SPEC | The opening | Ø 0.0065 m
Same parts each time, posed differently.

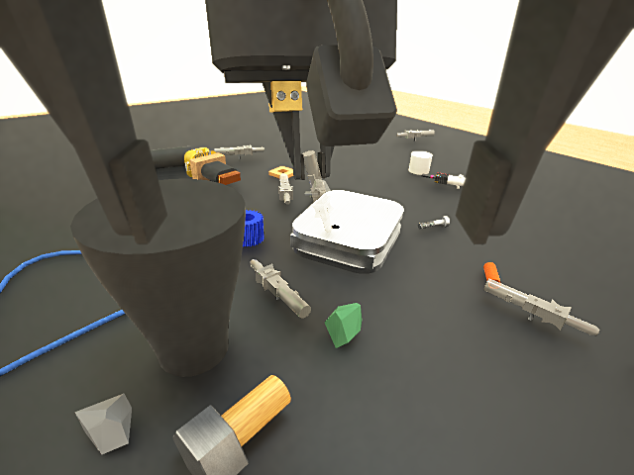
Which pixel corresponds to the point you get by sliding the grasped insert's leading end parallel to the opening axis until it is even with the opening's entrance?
(328, 231)

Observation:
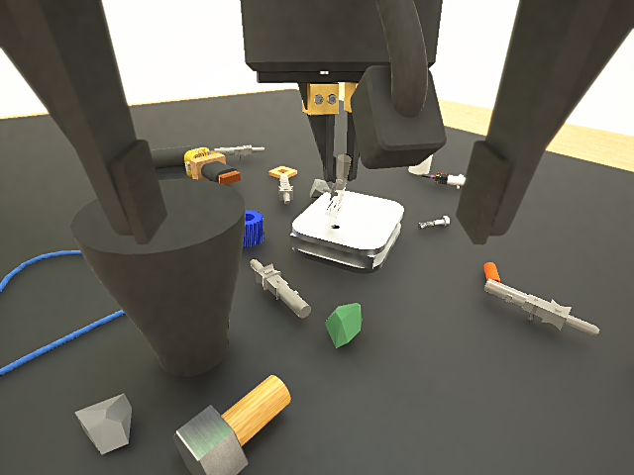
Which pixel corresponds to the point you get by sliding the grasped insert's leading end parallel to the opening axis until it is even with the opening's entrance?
(330, 227)

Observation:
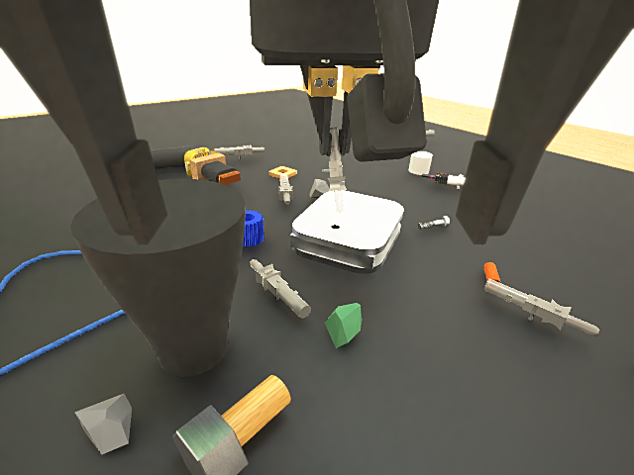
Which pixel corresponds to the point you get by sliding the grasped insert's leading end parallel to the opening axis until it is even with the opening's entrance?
(338, 225)

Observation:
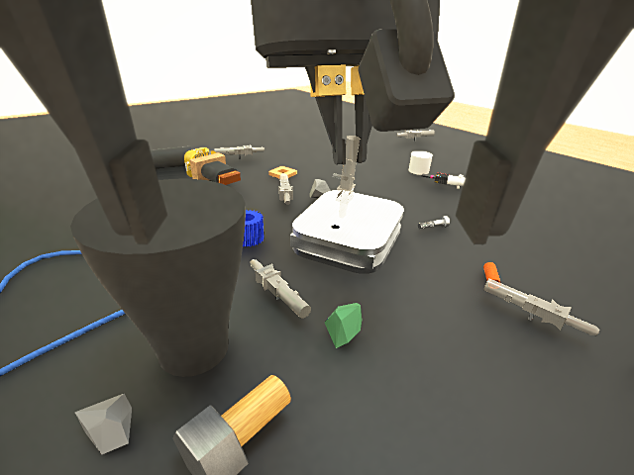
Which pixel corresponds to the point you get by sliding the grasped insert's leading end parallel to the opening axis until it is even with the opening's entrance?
(341, 226)

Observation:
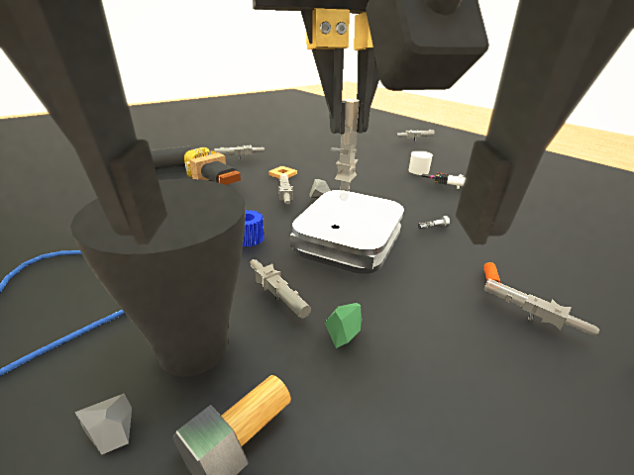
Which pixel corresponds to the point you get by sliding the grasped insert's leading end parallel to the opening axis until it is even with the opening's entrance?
(340, 245)

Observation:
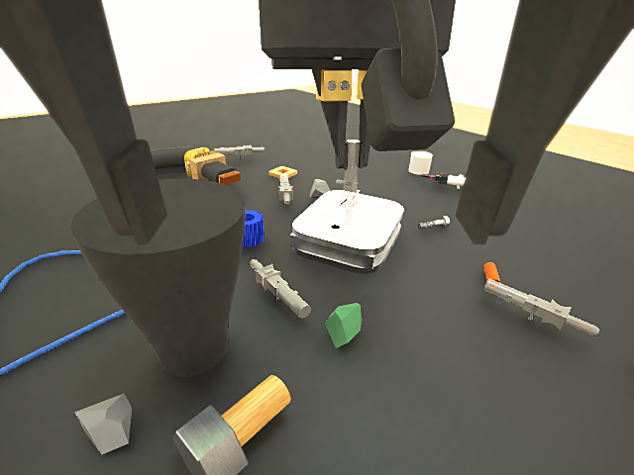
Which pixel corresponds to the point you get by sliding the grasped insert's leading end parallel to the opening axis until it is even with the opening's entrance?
(347, 231)

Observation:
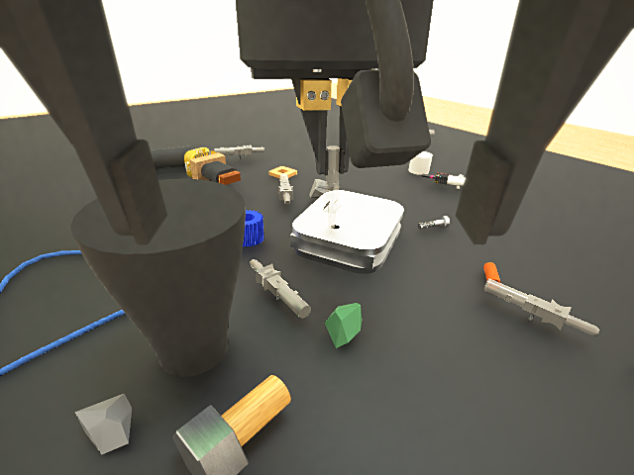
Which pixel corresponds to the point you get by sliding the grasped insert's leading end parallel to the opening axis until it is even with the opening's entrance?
(331, 227)

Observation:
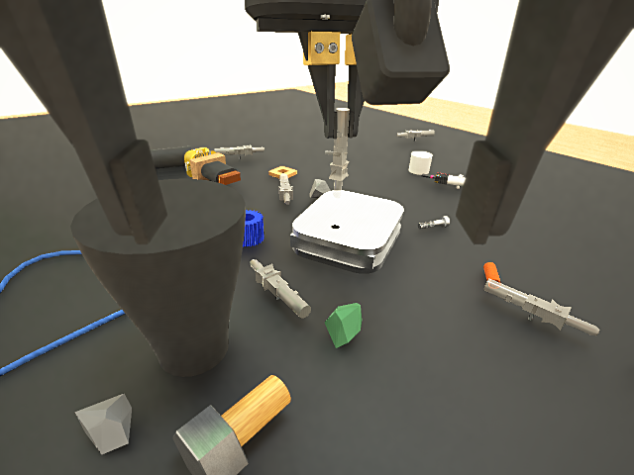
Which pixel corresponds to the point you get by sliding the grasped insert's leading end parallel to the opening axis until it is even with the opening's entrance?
(335, 226)
